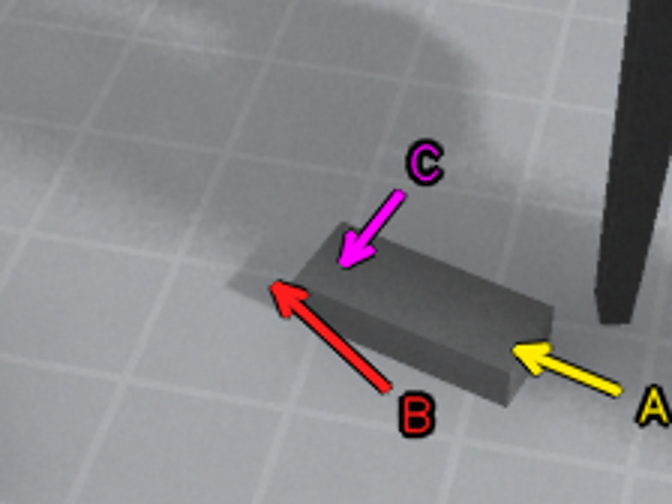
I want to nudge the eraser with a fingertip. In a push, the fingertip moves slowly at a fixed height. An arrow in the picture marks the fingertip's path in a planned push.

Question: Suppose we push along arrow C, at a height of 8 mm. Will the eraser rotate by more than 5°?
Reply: Yes.

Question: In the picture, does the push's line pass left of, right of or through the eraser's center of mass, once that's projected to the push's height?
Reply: Left of it

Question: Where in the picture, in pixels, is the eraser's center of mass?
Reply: [422, 312]

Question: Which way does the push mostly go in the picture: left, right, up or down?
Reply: down

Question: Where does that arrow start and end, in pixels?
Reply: From [399, 194] to [345, 261]
